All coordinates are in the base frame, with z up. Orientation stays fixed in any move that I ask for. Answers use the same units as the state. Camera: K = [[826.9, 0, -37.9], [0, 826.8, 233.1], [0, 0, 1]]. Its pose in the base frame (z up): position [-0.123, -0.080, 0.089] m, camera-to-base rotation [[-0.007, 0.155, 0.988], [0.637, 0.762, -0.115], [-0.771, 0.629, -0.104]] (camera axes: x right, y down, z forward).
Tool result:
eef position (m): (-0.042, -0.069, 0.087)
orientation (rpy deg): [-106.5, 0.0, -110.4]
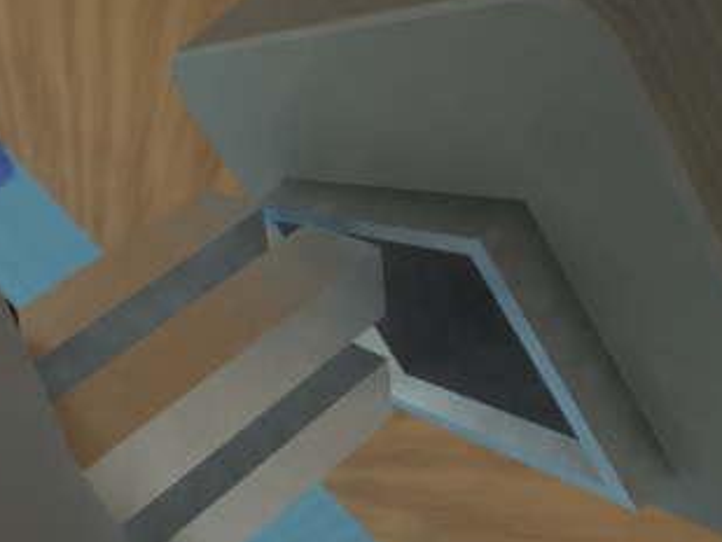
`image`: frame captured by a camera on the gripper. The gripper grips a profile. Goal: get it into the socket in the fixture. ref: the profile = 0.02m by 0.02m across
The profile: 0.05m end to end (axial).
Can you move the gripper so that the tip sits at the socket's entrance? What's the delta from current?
(-0.007, 0.008, -0.004)
